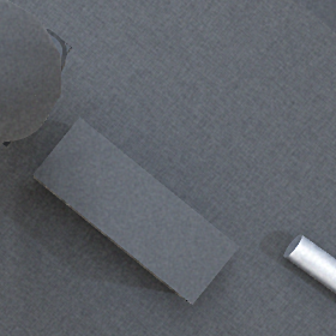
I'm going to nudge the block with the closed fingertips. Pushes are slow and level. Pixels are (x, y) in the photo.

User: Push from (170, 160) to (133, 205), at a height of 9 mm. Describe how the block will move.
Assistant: It slides along with almost no turn.

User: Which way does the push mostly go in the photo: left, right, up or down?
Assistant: down
